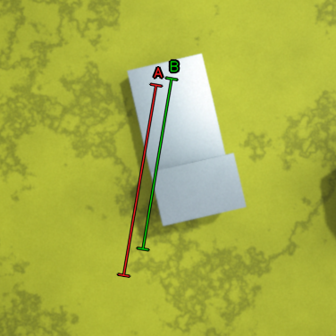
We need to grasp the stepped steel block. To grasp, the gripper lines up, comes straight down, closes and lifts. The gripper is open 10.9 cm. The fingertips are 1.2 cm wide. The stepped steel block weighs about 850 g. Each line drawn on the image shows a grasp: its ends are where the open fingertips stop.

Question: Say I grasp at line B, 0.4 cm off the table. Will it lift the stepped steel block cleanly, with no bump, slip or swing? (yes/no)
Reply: no
